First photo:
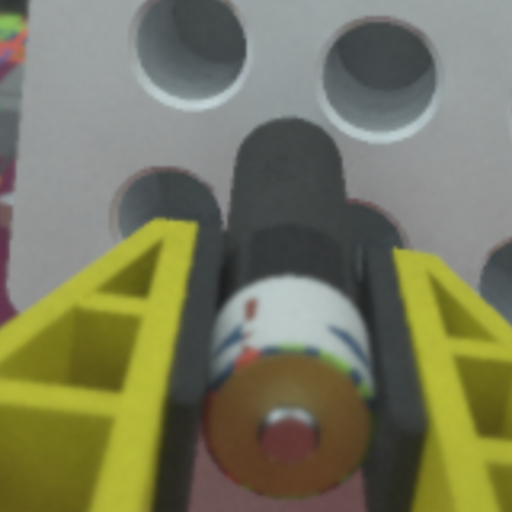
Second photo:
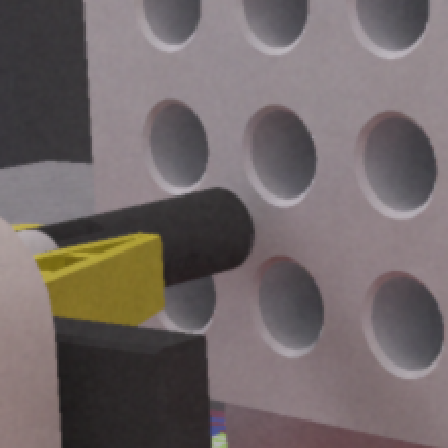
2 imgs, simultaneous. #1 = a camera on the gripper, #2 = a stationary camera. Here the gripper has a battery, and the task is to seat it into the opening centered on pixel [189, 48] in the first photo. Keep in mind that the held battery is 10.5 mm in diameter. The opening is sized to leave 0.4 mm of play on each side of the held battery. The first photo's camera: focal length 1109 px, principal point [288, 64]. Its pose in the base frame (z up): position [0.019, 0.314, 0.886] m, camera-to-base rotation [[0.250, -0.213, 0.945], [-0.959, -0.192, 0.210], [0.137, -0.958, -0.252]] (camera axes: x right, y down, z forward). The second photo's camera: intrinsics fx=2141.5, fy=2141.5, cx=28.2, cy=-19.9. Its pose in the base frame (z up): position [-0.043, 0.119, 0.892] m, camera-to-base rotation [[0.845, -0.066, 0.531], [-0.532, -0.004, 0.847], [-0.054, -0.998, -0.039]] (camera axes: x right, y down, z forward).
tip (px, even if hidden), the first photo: [288, 167]
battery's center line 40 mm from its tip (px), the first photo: [289, 390]
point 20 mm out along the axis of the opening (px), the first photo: [136, 102]
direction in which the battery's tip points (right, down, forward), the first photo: [0.00, -0.26, 0.97]
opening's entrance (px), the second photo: [174, 146]
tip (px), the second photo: [222, 228]
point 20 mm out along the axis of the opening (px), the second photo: [57, 165]
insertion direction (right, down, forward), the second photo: [0.77, -0.07, 0.63]
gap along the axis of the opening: 3.3 mm
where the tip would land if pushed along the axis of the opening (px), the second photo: [241, 224]
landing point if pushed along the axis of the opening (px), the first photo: [292, 156]

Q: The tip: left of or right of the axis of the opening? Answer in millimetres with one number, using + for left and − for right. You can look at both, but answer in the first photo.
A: -10.3

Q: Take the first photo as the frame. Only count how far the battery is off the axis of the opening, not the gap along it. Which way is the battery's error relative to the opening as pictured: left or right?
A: Right

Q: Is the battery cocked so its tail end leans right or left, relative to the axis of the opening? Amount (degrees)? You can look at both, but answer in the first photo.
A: right, 7 deg

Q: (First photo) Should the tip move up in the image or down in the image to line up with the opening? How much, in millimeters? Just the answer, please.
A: up, 10.8 mm

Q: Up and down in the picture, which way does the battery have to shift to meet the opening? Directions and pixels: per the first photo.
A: Up

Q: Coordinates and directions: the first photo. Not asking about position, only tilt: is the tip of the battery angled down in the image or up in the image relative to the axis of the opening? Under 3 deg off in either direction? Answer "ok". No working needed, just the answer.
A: ok

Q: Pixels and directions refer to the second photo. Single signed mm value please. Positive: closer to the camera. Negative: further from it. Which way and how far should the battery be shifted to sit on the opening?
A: -9.8

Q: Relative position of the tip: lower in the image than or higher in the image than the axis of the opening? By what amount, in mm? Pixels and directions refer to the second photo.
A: lower, 11.3 mm

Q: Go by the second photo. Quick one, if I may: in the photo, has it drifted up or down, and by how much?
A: Down, 11.3 mm
